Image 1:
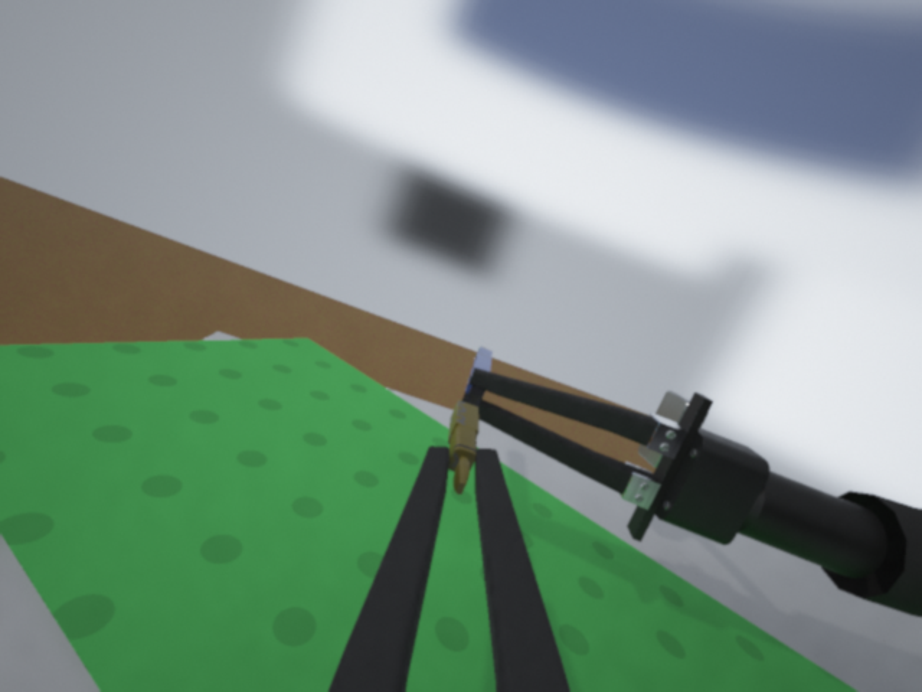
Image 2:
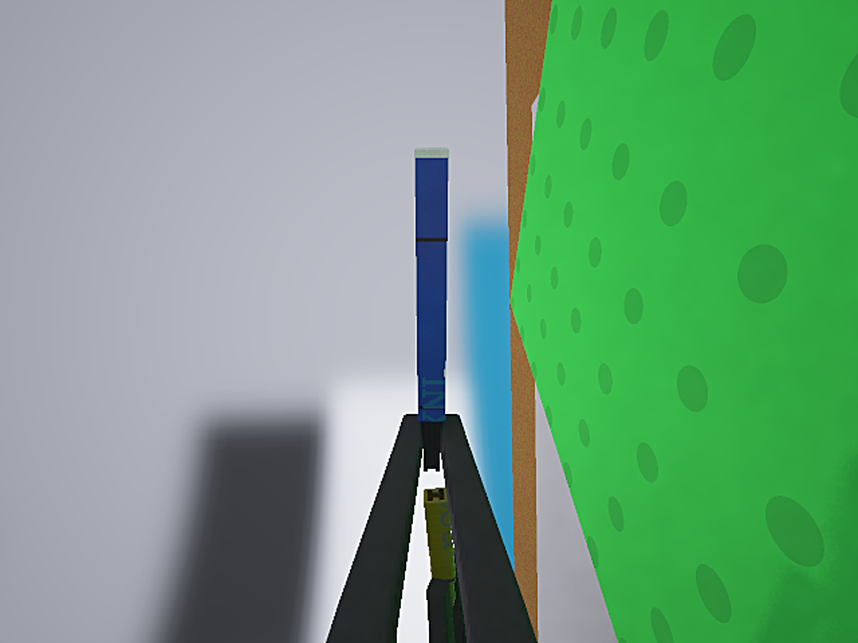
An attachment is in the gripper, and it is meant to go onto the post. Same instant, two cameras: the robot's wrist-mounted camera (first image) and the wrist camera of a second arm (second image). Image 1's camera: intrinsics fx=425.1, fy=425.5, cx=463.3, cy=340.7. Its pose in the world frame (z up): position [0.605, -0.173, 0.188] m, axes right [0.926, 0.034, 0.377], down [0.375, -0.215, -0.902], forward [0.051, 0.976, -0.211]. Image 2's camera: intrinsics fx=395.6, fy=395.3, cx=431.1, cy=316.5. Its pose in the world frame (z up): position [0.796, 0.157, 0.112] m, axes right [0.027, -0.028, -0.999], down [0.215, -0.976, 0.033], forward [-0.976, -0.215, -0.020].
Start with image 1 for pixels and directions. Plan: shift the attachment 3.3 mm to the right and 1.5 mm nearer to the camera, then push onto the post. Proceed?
No. Swing the attachment's back end 5° to the left and 6° nearer to the camera, pivoting on its leading end. Then make that move, and guide it straight on.
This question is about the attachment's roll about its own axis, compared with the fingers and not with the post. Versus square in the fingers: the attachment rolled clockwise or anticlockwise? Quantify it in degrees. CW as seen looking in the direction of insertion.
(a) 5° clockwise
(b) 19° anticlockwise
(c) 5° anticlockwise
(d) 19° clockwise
d
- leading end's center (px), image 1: [464, 413]
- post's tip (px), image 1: [473, 401]
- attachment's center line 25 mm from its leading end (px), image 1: [463, 437]
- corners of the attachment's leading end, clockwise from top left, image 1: [457, 399], [479, 407], [470, 426], [449, 418]
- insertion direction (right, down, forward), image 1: [0.09, -0.16, 0.98]
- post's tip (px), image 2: [431, 466]
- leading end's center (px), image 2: [435, 494]
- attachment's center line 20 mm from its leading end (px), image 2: [439, 531]
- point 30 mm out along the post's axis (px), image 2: [431, 519]
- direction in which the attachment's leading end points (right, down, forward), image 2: [-0.09, -0.98, -0.18]
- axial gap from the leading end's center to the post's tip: 18.3 mm
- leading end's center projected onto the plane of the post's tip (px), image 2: [435, 461]
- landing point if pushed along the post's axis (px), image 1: [467, 402]
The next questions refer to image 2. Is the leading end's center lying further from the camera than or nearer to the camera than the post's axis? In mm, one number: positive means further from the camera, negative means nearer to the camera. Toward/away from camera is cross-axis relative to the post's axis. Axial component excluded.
+3.1
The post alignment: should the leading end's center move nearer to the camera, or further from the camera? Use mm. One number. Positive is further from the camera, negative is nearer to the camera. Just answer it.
-3.1
